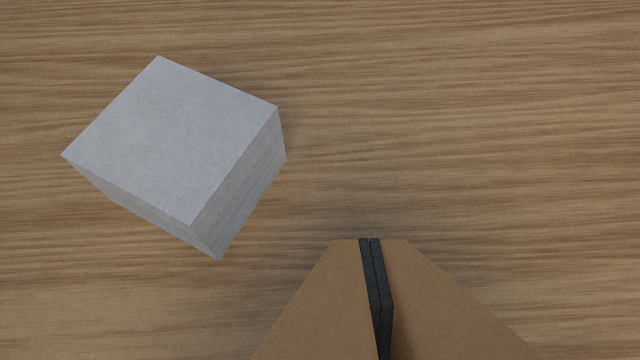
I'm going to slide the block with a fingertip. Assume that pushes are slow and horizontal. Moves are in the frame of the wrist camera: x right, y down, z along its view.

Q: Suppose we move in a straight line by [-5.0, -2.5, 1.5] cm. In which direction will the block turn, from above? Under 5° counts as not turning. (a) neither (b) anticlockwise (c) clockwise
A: c

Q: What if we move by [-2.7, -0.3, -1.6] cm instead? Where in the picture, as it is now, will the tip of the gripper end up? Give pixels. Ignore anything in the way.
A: [247, 268]

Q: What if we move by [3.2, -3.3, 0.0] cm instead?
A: [496, 131]
